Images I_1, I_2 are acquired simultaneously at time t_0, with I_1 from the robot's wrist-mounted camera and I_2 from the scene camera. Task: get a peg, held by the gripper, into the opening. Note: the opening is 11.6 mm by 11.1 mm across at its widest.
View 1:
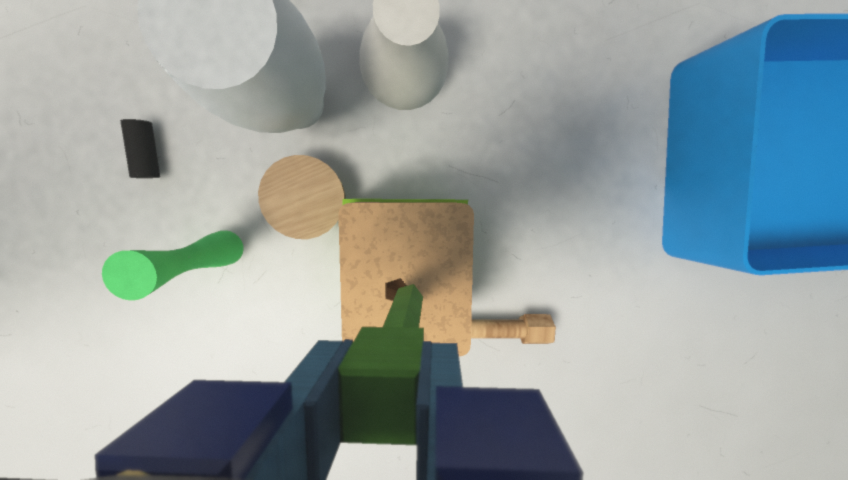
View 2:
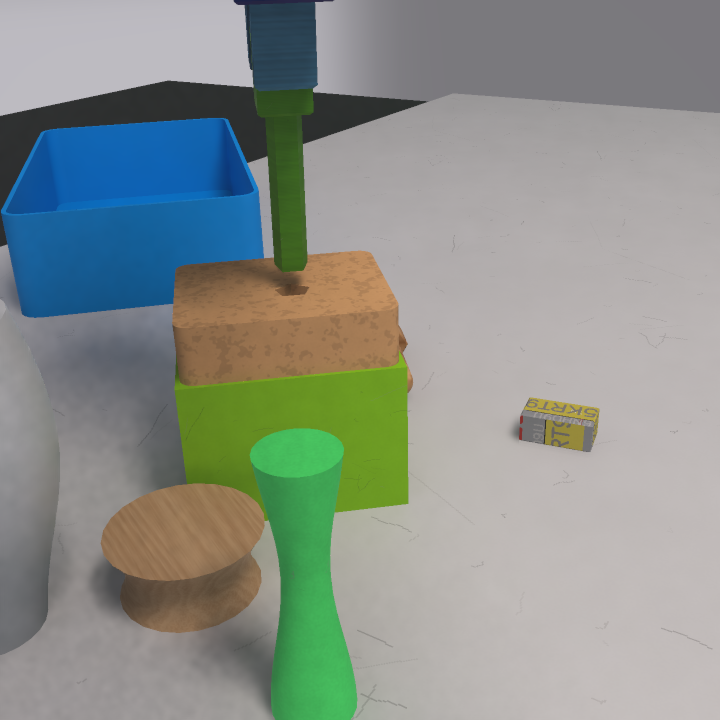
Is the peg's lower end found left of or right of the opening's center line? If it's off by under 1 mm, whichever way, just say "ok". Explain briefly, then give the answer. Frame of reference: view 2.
Tip at (291, 265), opening at (292, 289)
Gap along the axis ≈ 6.6 mm
Pushed straight in, it lands at (292, 283)
Its miss has a component of 0.8 px right
Scale that way ≈ 2.98 px/mm
Offset = 0.8 / 2.98 = 0.3 mm
Final answer: ok

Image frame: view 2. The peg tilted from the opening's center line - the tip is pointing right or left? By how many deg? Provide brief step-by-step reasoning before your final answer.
Tip at (291, 265)
50 mm back along its center line: (283, 117)
If it were straight, that would be at (281, 113)
The difference has a component of 2.0 px right
At about 3.24 px/mm, that's 2.0 / 3.24 = 0.6 mm
Its tail end leans asin(0.6 / 50) = 1° that way, so its tip points left
Final answer: 1° left

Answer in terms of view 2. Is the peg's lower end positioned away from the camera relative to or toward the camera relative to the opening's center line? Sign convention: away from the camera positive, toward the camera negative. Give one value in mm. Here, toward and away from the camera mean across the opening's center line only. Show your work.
View 2: tip at (291, 265), opening at (292, 289)
View 1: tip at (409, 296), opening at (396, 290)
Let g be the gap along the axis, d the offset away from view 2's camera, and s the offset to the right in view 2
s ≈ 0.3 mm
In view 2 it looks 8.2 mm out along the axis: 0.93 g + 0.36 d = 8.2
In view 1 it looks 5.5 mm across the axis (right is positive): 1.0 d - 0.04 s = 5.5
Solving: g = 6.7 mm, d = 5.5 mm
Final answer: 5.5

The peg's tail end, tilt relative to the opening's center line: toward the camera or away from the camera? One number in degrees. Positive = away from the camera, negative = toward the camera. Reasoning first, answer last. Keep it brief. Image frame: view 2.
If it were straight, the peg would be seen about 71° from end-on
It's seen about 64° from end-on
Its tail end leans 71 - 64 = 7° toward the camera, so its tip points away from the camera
Final answer: -7
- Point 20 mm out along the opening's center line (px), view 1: (396, 305)
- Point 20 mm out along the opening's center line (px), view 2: (288, 231)
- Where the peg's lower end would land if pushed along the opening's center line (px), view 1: (409, 292)
